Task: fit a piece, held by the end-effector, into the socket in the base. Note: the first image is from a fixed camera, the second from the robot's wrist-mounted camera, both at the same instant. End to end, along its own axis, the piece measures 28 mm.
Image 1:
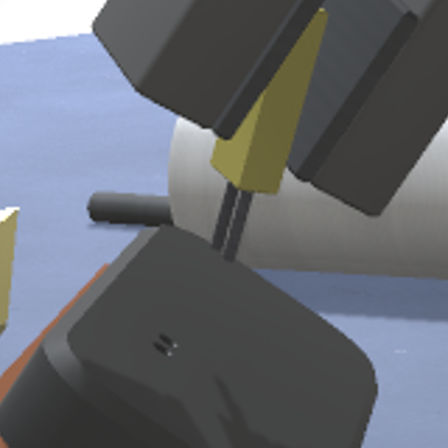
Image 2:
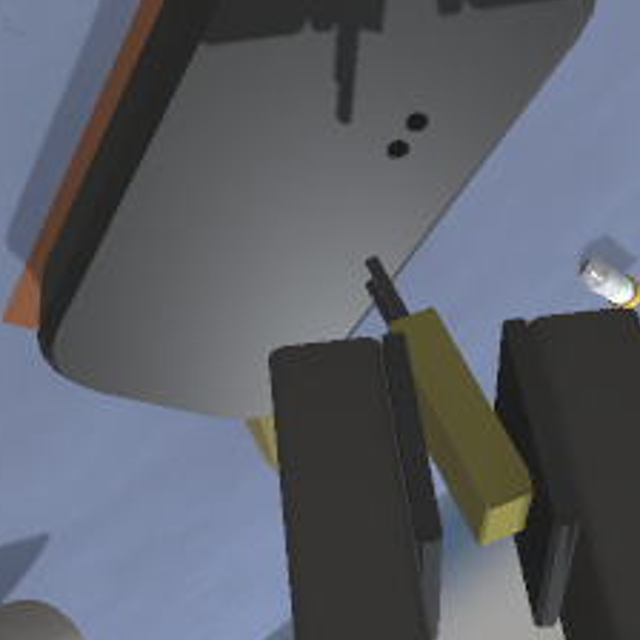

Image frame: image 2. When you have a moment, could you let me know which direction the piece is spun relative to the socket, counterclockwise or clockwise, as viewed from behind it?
Counterclockwise
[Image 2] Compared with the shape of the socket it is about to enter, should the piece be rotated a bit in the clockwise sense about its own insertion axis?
Yes
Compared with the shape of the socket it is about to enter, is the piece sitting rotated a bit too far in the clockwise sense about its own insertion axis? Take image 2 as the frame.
No
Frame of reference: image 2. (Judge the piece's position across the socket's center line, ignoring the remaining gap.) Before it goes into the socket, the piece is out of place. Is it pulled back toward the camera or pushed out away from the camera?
Pushed out
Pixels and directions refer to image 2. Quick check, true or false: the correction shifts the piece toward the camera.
True
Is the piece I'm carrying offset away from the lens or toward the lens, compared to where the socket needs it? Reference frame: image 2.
It's offset away from the lens.
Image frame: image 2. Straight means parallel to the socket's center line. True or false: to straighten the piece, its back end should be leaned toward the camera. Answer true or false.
true
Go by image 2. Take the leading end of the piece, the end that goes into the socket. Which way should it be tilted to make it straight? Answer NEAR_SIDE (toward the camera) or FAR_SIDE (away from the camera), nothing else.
FAR_SIDE
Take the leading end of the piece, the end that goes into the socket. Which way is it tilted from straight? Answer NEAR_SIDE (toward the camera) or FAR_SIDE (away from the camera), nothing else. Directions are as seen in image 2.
NEAR_SIDE
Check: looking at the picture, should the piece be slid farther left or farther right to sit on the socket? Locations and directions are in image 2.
Farther right
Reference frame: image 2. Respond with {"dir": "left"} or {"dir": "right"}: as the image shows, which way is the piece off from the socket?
{"dir": "left"}
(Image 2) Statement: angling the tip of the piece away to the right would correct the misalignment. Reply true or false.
true
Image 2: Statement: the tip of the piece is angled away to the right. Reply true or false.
false
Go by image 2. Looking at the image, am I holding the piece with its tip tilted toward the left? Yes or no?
Yes
